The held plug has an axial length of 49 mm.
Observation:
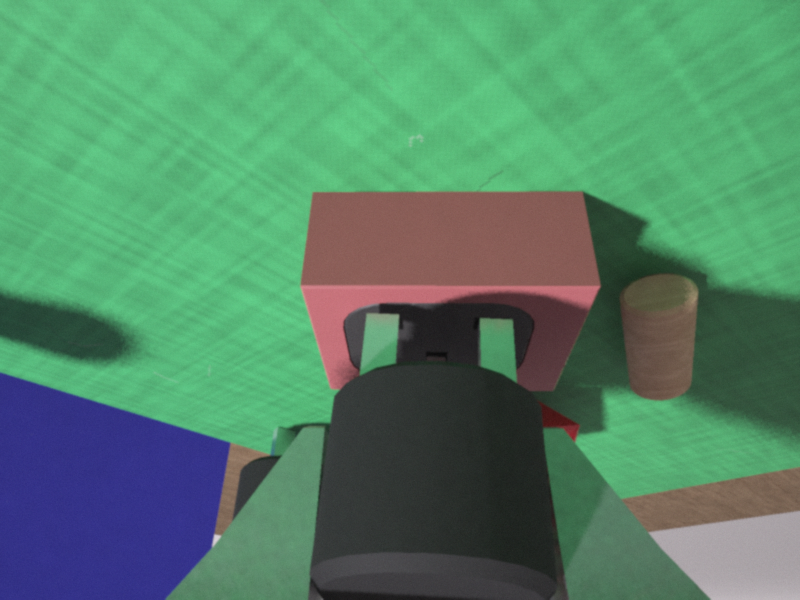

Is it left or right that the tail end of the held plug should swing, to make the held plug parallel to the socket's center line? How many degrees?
2 degrees right
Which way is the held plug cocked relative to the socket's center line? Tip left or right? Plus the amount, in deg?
2 degrees right
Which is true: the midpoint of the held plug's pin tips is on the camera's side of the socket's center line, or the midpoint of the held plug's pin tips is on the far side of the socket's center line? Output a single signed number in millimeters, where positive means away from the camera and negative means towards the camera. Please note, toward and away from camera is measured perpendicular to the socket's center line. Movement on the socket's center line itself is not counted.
-6.7
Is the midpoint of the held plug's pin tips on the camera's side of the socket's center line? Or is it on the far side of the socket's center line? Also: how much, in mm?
6.7 mm to the camera's side
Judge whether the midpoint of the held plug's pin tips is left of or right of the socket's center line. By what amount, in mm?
0.1 mm left
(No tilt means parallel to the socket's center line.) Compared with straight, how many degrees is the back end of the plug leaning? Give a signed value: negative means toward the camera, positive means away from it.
-5°
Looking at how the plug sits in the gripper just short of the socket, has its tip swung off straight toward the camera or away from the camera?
Its tip has swung 5° away from the camera.
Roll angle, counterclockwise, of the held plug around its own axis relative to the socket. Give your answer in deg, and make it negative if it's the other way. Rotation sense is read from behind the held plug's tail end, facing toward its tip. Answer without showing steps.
-1
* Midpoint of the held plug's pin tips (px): (436, 346)
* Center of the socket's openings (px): (437, 345)
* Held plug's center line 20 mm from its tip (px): (434, 435)
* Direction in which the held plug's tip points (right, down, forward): [0.06, -0.79, 0.60]
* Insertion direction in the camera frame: [0.02, -0.84, 0.54]
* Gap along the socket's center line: 3.9 mm
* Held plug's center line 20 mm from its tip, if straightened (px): (438, 438)
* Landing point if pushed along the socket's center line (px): (436, 330)
